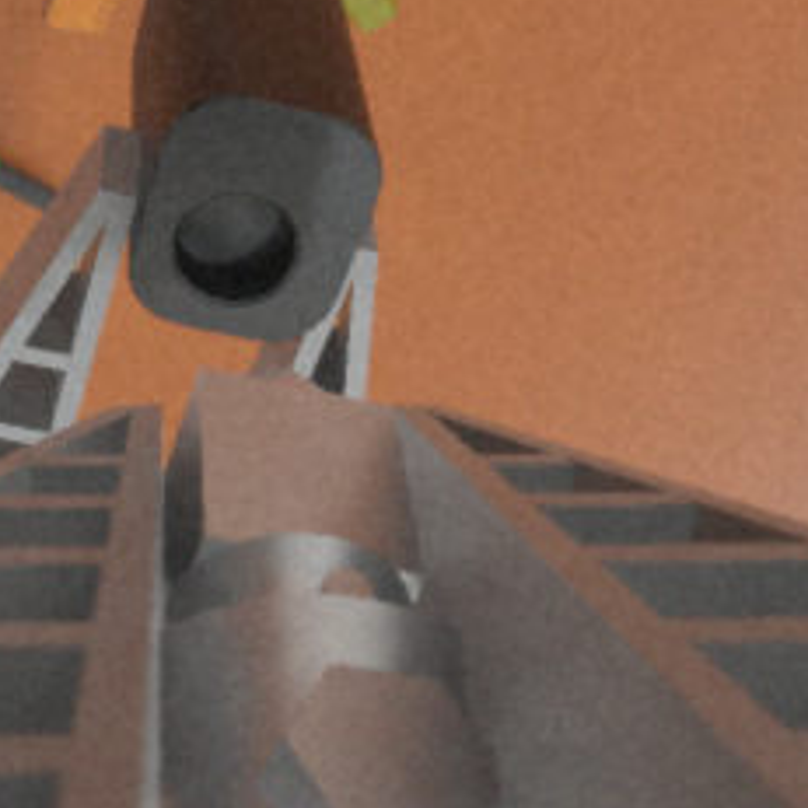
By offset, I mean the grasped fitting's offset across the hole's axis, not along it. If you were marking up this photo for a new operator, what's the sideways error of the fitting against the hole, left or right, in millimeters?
Right, 2.0 mm
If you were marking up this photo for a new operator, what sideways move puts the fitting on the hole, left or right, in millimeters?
Left, 2.0 mm
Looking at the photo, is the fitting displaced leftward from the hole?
No
